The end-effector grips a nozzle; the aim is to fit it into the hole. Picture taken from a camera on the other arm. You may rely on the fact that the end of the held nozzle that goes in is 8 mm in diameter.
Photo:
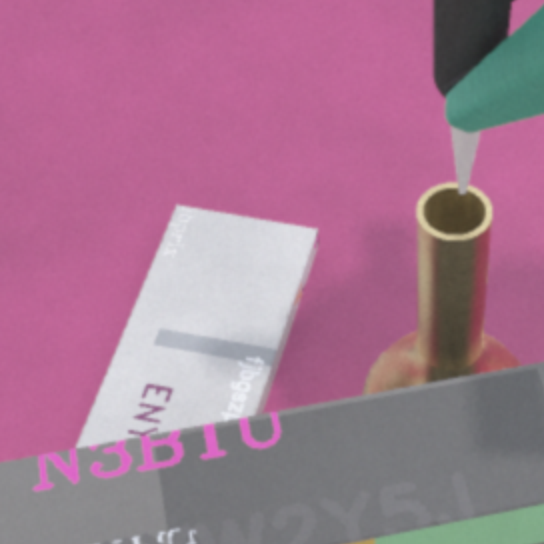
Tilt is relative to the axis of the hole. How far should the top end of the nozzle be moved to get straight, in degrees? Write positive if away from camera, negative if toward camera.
+19°

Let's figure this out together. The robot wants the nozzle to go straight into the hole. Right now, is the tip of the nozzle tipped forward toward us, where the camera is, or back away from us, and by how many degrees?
Back away from us, 19 degrees.

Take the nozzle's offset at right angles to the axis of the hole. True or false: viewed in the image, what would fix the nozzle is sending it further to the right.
False

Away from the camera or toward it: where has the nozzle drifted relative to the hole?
Away from it

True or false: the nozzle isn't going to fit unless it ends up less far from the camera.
True

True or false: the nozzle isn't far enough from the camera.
False
